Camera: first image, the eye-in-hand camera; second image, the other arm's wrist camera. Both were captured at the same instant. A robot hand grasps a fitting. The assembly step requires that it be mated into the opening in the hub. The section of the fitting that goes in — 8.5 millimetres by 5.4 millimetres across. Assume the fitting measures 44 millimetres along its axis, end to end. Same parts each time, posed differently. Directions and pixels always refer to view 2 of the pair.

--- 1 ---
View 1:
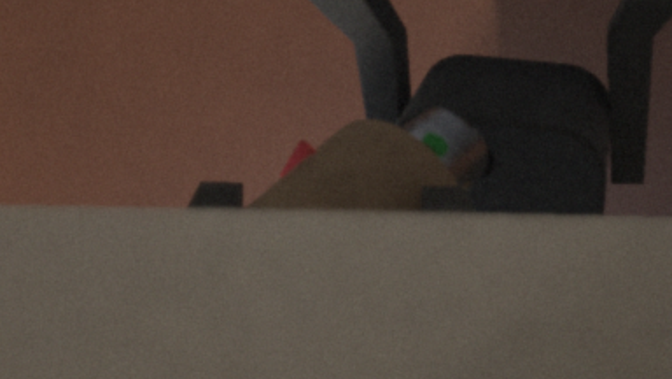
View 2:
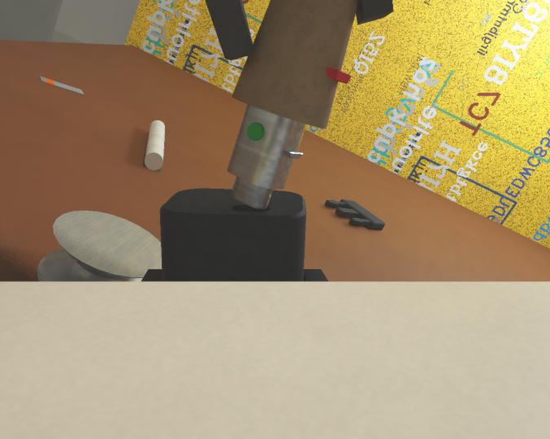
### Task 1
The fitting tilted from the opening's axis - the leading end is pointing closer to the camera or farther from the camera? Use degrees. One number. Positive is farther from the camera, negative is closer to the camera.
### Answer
+1
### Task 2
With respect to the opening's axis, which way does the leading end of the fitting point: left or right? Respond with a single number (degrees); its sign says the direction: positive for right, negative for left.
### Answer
-17
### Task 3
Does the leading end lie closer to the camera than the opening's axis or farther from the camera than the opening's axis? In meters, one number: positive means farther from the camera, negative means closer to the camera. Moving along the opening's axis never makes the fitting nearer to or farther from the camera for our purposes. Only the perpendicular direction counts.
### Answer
-0.0039

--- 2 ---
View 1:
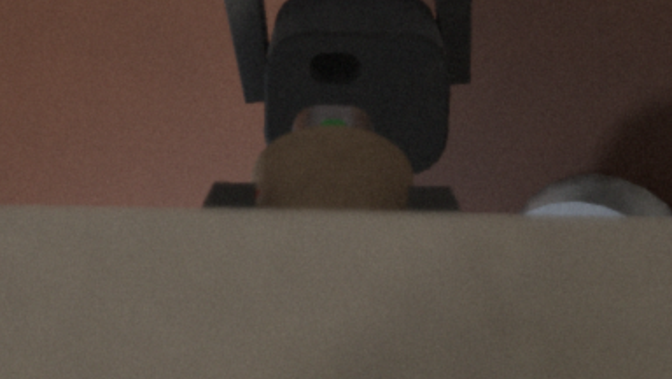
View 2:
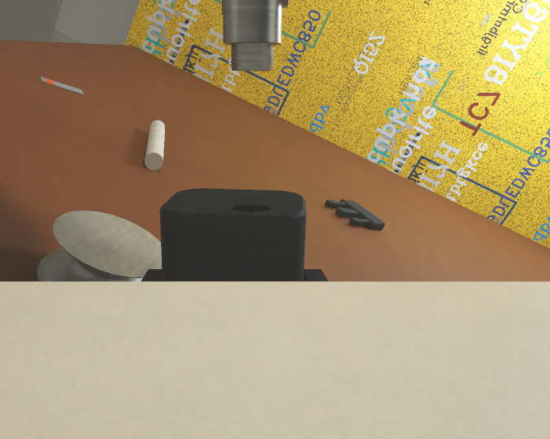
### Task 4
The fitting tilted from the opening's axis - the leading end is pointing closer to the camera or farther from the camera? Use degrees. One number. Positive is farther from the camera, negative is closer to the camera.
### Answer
0
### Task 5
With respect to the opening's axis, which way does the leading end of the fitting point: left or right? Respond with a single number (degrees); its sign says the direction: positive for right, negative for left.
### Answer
0
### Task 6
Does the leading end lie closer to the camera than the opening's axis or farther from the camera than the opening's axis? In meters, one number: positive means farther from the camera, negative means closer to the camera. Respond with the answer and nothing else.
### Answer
0.0000

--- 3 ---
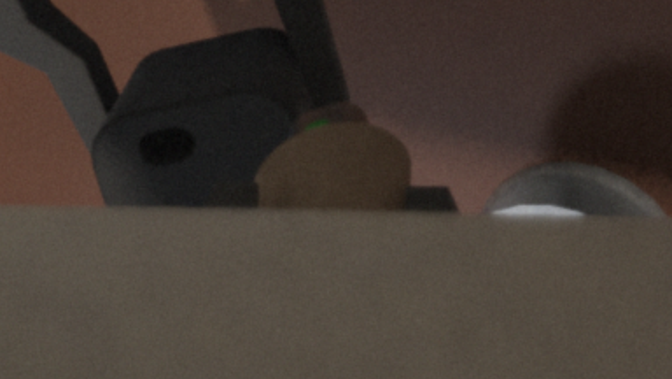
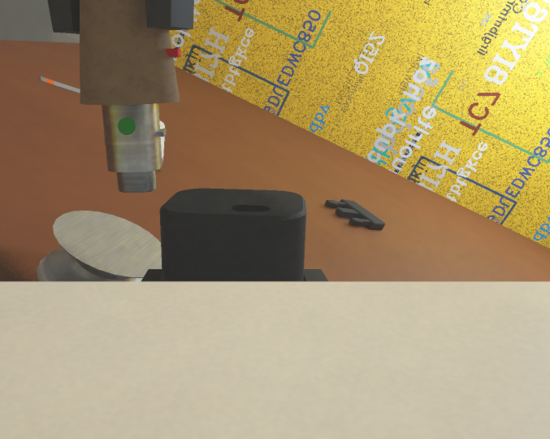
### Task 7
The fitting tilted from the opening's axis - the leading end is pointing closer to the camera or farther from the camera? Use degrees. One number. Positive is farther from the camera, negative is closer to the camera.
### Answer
+2
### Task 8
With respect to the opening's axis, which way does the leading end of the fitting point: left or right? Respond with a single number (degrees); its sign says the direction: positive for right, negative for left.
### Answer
+1
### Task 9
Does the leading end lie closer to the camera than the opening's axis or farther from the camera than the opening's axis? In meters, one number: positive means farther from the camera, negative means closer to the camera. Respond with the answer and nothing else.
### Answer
+0.0064
